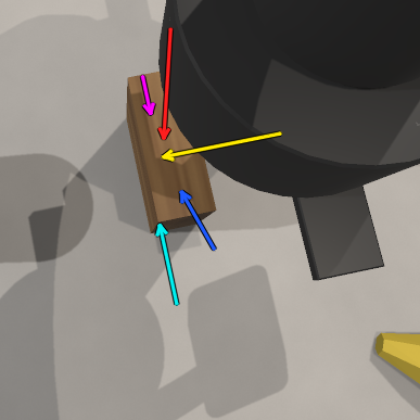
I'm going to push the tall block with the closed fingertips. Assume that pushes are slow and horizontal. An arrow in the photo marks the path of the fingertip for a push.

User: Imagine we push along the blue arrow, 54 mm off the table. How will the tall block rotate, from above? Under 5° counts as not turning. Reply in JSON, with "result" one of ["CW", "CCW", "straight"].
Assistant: {"result": "straight"}
